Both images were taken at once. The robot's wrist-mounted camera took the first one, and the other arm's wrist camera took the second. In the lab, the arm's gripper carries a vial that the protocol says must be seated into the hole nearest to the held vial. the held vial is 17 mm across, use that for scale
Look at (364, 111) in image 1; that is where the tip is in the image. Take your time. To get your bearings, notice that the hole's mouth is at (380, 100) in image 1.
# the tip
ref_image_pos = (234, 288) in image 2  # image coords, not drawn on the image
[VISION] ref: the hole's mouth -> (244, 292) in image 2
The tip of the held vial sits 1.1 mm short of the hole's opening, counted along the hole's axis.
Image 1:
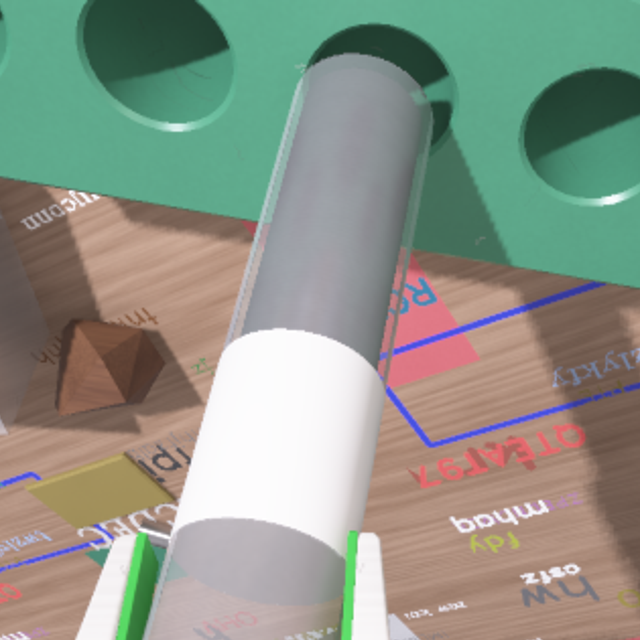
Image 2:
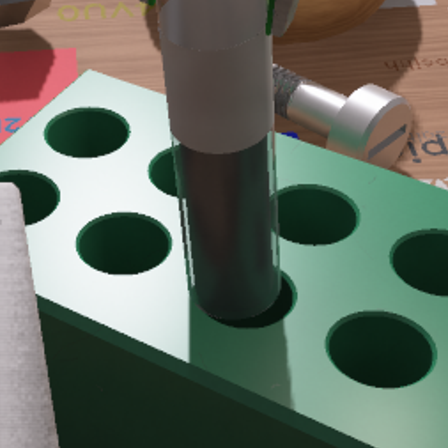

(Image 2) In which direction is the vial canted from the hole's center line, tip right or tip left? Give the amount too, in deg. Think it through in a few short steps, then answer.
Tip at (234, 288)
50 mm back along its center line: (218, 79)
If it were straight, that would be at (244, 62)
The difference has a component of 25.0 px left
At about 6.33 px/mm, that's 25.0 / 6.33 = 3.9 mm
Its back end leans asin(3.9 / 50) = 4° that way, so its tip points right
=> 4 degrees right
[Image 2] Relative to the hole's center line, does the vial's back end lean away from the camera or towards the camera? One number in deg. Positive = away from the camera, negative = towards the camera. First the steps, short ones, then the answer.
If it were straight, the vial would be seen about 47° from end-on
It's seen about 42° from end-on
Its back end leans 47 - 42 = 5° towards the camera, so its tip points away from the camera
=> -5
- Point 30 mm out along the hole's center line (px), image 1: (350, 264)
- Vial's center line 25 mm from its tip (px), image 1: (329, 264)
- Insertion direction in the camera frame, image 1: [0.08, -0.81, 0.58]
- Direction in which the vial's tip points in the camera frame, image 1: [0.12, -0.87, 0.48]
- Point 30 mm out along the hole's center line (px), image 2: (251, 165)
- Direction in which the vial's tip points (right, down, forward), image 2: [0.18, 0.71, 0.68]
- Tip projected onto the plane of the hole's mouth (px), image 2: (234, 292)
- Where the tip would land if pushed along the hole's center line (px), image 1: (365, 106)
